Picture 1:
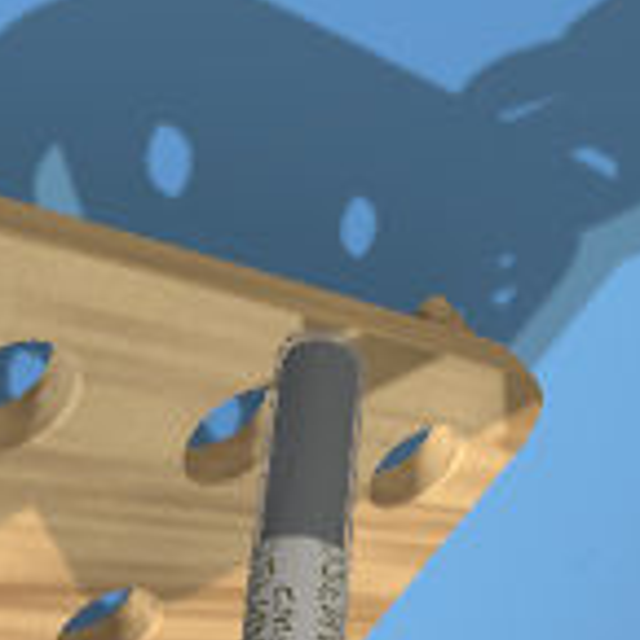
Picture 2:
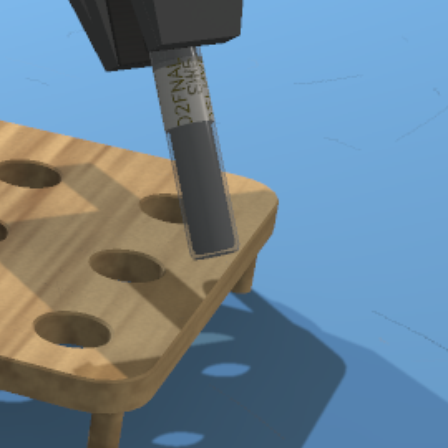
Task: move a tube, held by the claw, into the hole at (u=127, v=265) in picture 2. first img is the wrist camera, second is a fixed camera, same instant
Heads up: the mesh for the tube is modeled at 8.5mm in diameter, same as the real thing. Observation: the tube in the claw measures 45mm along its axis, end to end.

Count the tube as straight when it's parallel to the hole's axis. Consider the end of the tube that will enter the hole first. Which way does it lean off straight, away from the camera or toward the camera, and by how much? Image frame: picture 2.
Toward the camera, 28.9°
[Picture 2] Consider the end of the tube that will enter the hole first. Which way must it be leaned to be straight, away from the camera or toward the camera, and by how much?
Away from the camera, 28.9°
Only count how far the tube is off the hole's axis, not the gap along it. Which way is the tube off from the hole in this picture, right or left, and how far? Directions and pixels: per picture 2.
Right, 14.5 mm
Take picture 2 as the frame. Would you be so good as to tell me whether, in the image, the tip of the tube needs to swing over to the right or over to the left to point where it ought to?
It needs to swing 20.1° over to the left.
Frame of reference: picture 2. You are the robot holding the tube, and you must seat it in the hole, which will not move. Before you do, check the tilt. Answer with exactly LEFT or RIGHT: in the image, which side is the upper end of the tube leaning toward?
LEFT
